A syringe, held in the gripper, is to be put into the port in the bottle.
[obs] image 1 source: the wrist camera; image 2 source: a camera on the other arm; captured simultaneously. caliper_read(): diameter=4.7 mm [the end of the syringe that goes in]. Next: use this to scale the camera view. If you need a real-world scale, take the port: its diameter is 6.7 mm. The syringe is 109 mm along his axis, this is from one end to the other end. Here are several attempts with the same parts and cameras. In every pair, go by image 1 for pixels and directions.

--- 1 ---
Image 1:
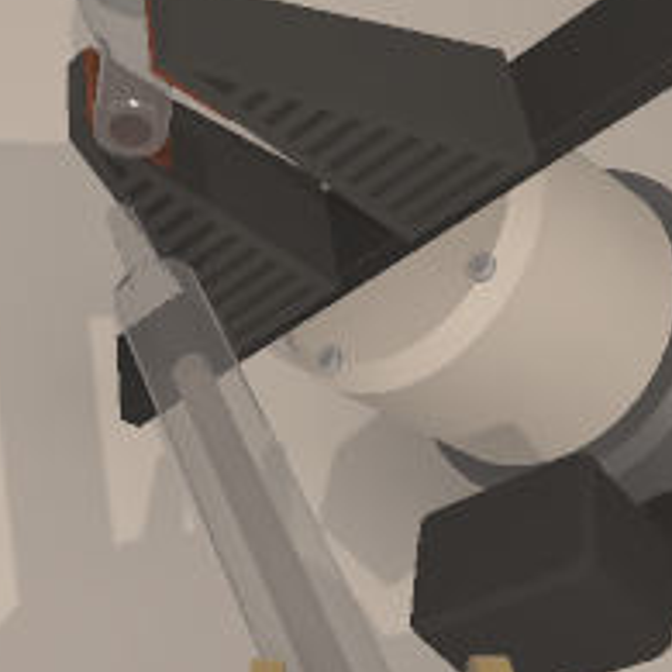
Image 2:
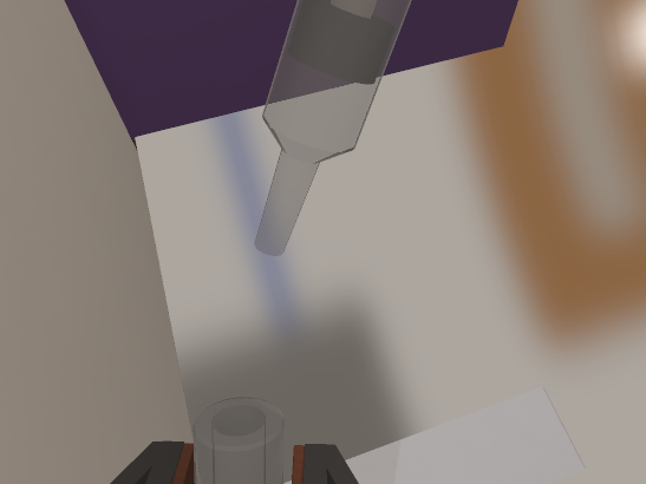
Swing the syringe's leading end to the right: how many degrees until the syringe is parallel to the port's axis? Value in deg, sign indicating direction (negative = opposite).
20

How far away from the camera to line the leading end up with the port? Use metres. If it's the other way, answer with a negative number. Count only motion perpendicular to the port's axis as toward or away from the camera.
0.0046

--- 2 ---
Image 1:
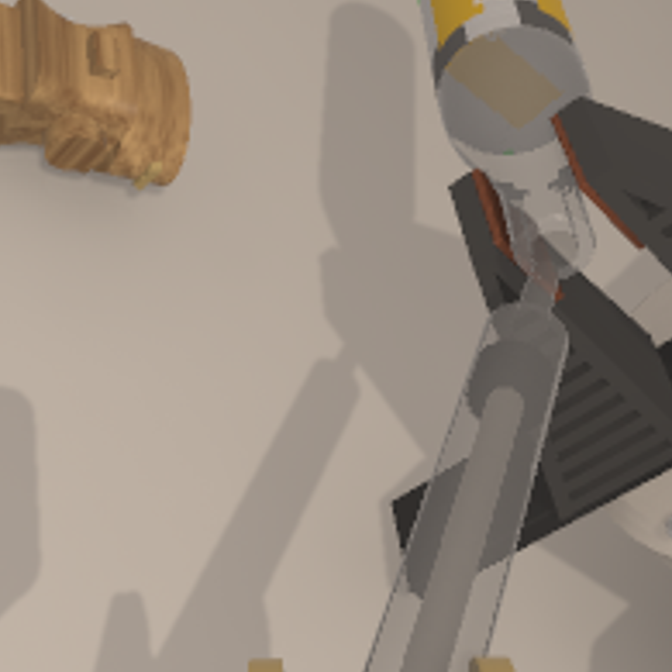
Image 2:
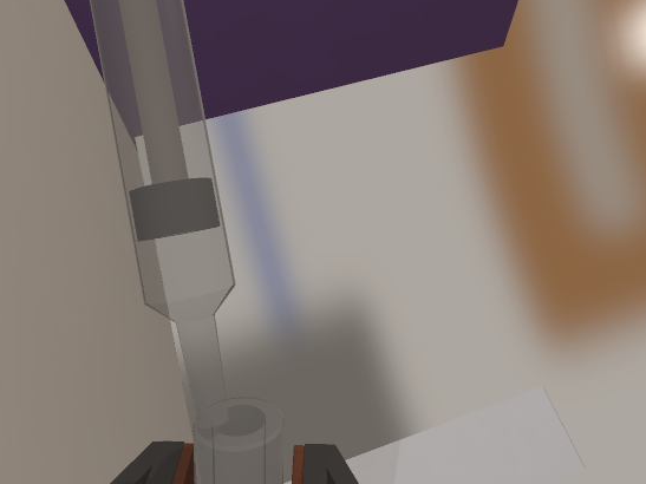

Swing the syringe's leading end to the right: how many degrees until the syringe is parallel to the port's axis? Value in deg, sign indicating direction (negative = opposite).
-17

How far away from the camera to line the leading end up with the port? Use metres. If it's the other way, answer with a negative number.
-0.0026

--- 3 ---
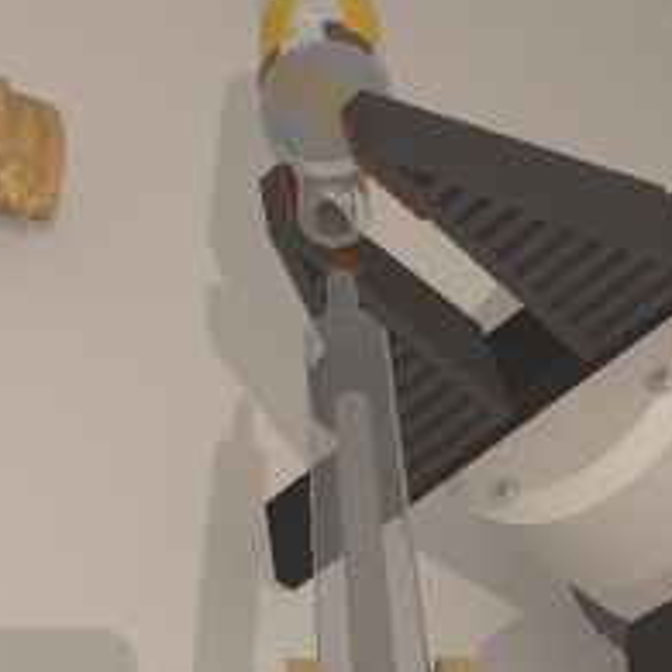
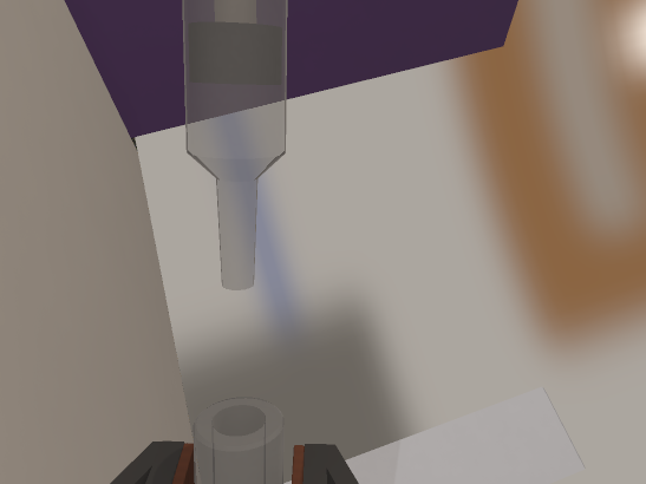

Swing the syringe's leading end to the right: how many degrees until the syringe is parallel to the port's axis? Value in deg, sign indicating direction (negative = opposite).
0

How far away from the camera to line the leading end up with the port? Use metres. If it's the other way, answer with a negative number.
0.0000

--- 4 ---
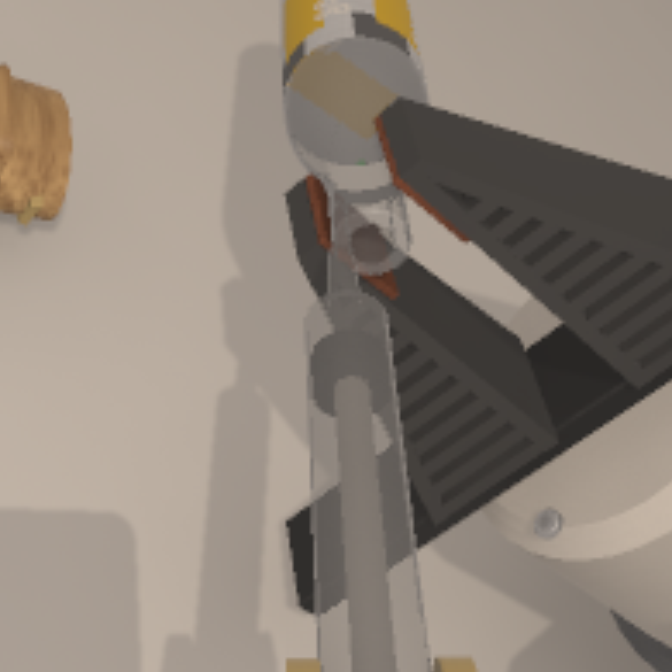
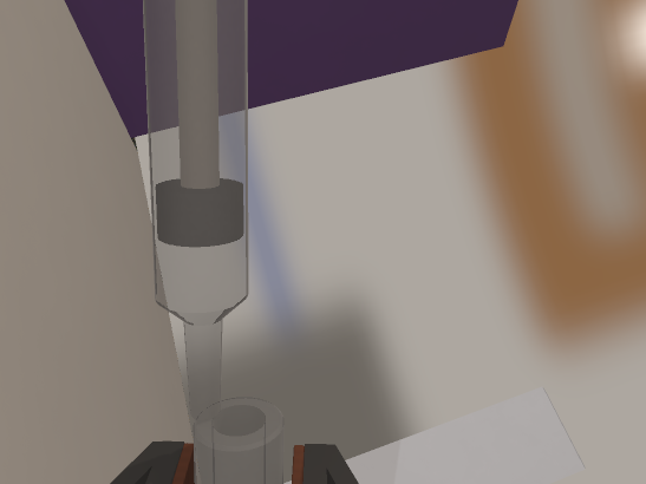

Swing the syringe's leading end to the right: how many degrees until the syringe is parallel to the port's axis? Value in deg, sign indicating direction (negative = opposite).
0

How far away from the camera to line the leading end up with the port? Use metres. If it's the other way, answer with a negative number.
-0.0015

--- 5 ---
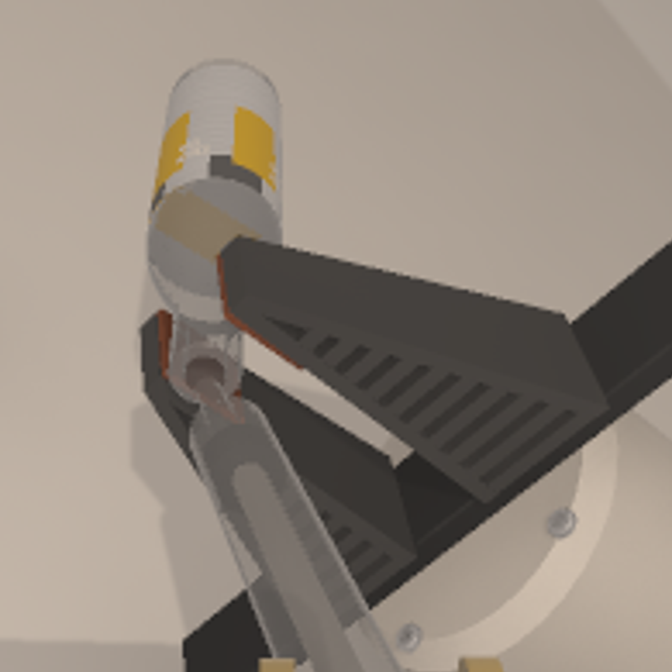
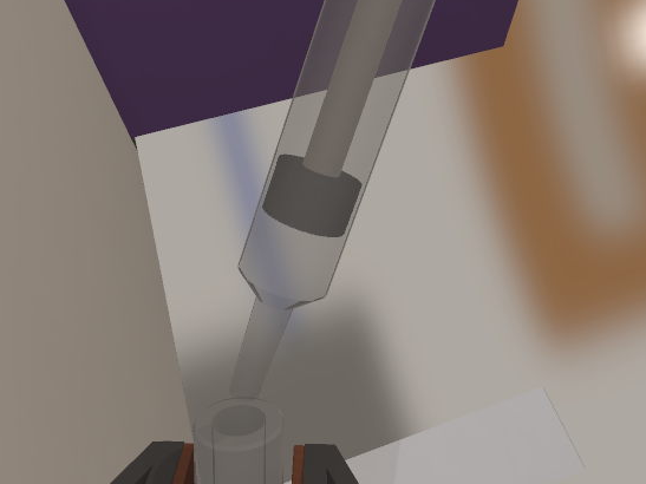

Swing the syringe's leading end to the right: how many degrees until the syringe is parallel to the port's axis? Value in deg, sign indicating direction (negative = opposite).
12

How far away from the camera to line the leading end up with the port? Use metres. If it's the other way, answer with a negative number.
0.0004
